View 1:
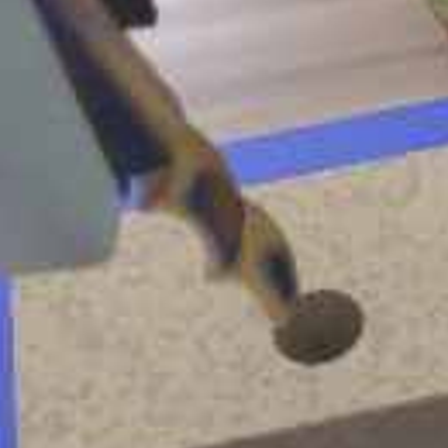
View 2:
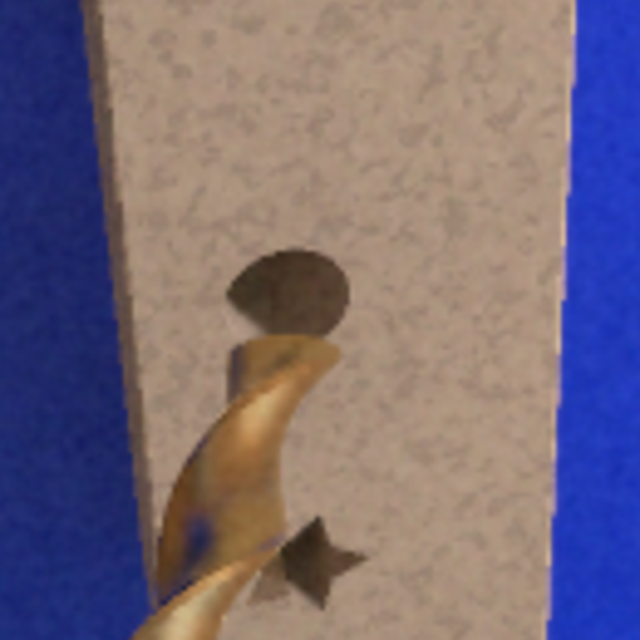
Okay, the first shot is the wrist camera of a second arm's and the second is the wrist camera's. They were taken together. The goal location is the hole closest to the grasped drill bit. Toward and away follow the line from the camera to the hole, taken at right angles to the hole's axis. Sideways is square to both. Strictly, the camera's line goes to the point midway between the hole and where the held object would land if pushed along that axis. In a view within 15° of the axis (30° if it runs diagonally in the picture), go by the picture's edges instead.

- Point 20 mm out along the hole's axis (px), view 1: (269, 190)
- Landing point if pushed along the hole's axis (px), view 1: (293, 343)
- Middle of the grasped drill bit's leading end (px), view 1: (272, 288)
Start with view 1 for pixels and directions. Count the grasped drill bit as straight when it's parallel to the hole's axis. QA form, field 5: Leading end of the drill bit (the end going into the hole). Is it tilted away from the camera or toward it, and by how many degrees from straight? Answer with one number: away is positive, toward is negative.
19°
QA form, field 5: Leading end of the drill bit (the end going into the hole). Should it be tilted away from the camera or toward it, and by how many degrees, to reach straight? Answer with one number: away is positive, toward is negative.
-19°
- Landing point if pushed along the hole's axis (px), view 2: (265, 275)
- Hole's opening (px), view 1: (318, 326)
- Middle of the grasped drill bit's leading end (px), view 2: (284, 356)
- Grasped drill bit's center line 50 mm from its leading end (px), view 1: (98, 88)
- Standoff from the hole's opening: 0.009 m
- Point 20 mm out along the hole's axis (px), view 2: (334, 500)
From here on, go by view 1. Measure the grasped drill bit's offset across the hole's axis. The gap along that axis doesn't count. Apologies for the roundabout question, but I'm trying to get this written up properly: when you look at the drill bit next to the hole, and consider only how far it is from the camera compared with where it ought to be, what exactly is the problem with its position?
It's too close to the camera
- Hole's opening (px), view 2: (286, 301)
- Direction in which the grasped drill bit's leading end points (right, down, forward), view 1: [0.02, 0.30, 0.95]
